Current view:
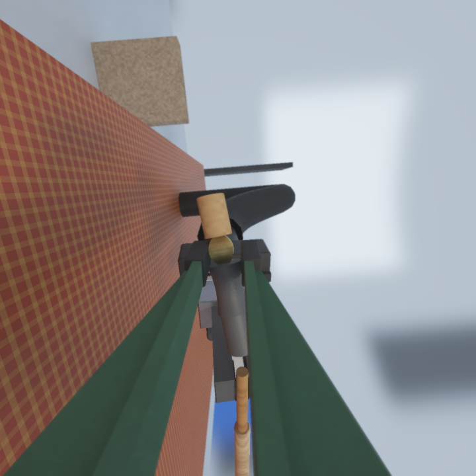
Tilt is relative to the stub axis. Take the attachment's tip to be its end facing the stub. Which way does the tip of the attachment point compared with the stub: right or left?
Right

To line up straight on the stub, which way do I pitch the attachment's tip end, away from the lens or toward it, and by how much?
Away from the lens, 16°

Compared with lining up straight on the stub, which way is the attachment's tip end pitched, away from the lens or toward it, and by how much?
Toward the lens, 16°

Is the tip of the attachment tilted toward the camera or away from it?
toward

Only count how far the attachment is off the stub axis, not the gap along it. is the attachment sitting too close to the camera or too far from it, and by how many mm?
too far from the camera, 5 mm

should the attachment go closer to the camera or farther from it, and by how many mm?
closer to the camera, 5 mm

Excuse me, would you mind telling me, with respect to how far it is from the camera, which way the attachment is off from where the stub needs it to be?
Too far from the camera
